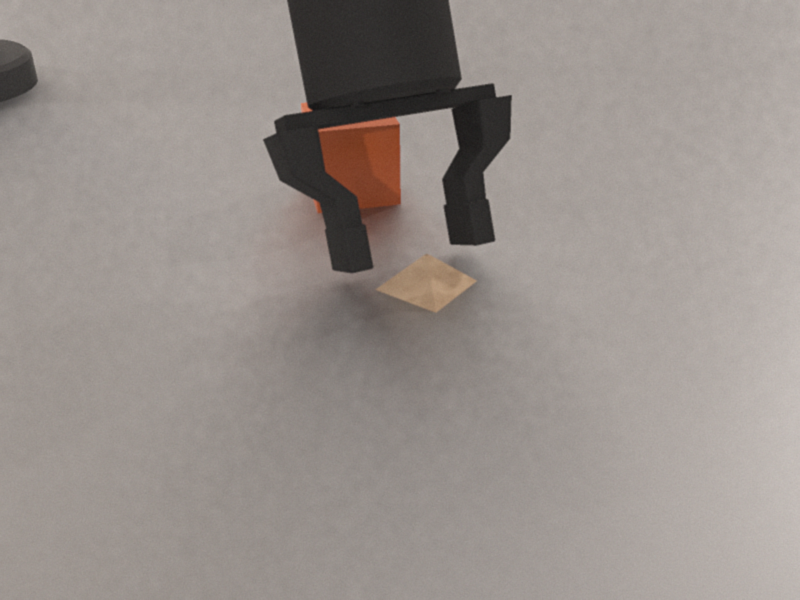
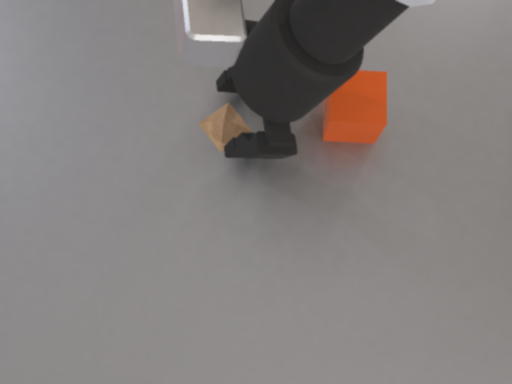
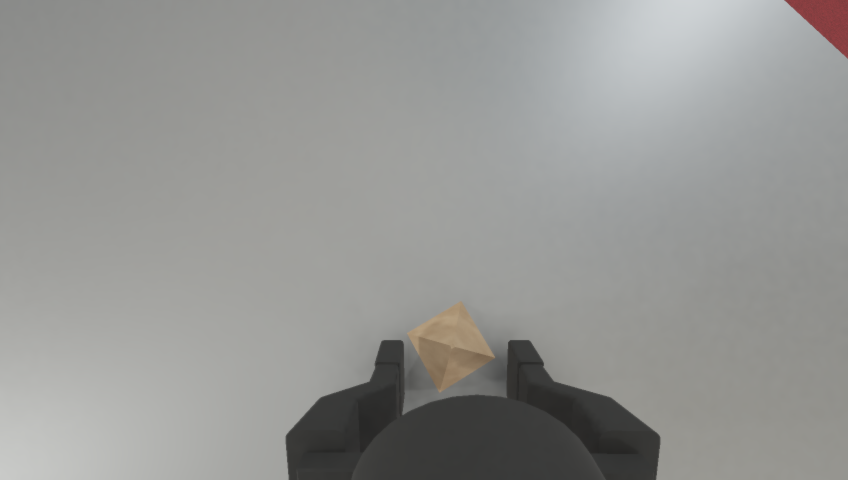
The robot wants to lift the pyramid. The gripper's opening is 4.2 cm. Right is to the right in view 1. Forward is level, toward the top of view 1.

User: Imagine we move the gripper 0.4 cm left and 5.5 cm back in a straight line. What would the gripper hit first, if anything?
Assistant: The pyramid
